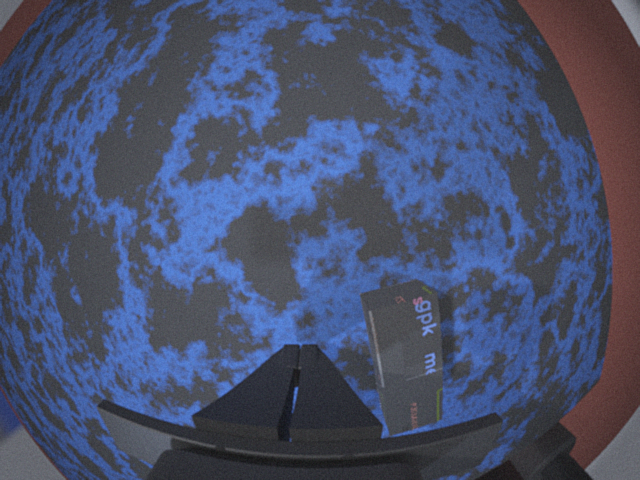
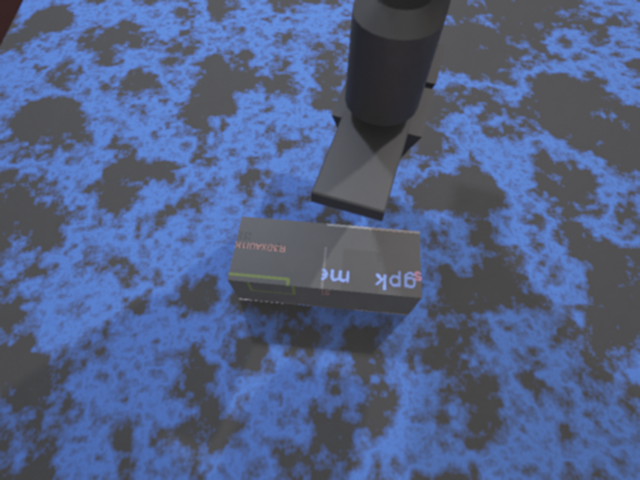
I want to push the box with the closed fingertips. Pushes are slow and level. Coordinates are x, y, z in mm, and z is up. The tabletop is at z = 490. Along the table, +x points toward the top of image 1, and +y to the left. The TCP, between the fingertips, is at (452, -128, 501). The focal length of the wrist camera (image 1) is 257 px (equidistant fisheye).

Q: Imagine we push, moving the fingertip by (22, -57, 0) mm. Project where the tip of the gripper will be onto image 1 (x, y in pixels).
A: (411, 312)

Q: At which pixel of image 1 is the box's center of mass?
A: (405, 363)

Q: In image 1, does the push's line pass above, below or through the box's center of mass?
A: Above it

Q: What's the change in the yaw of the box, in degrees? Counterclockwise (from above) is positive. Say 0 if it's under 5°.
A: -42

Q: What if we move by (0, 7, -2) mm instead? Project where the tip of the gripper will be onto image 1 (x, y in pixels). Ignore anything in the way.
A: (288, 351)

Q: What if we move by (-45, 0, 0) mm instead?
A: (303, 413)

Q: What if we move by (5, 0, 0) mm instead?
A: (300, 345)
